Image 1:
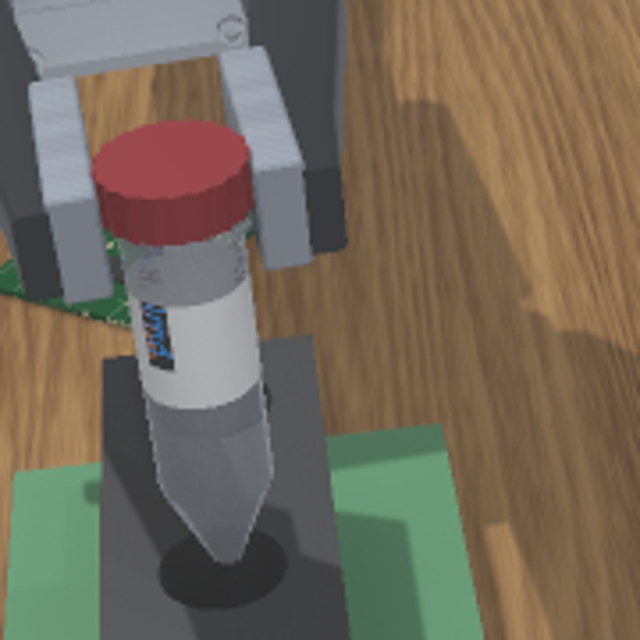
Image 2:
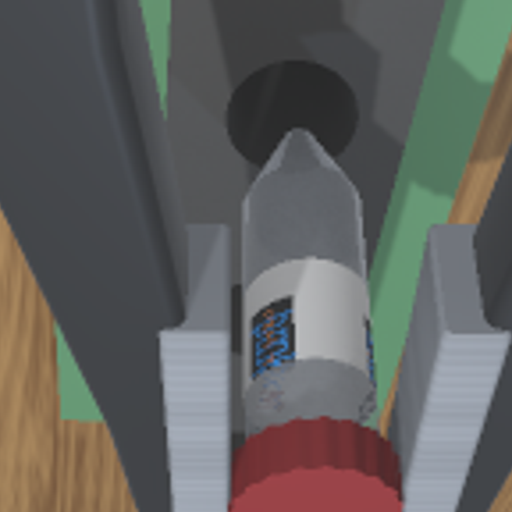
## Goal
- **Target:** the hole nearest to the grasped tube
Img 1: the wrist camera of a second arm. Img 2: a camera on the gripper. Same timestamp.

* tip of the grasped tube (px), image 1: (227, 555)
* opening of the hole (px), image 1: (222, 567)
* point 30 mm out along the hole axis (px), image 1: (197, 400)
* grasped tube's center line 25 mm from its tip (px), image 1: (207, 415)
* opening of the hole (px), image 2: (292, 119)
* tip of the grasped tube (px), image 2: (298, 140)
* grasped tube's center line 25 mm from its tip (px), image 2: (304, 266)
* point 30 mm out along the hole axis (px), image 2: (297, 271)
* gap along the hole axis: 3 mm
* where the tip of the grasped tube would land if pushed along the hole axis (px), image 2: (297, 126)
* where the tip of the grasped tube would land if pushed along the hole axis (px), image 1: (229, 571)
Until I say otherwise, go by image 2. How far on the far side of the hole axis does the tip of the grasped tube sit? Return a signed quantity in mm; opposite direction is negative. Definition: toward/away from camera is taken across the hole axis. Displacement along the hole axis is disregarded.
1
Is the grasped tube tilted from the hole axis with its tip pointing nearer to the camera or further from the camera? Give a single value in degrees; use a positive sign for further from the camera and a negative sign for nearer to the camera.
0.0
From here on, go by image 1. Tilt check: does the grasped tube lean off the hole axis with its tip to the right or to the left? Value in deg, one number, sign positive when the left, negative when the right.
0.2
